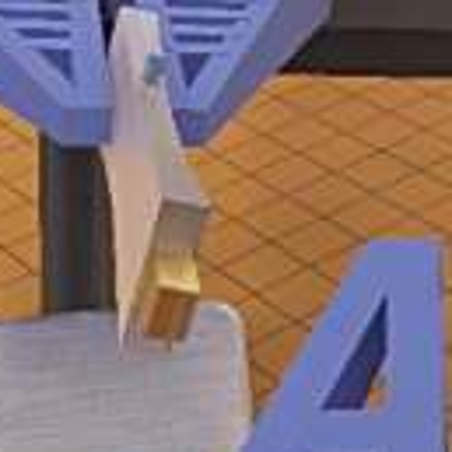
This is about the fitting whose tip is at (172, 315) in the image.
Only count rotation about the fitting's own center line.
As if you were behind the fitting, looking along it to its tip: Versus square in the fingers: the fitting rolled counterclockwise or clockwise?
counterclockwise
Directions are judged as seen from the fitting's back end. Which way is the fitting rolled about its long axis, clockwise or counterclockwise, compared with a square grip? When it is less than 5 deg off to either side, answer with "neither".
counterclockwise
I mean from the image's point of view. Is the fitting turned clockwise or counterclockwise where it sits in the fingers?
clockwise
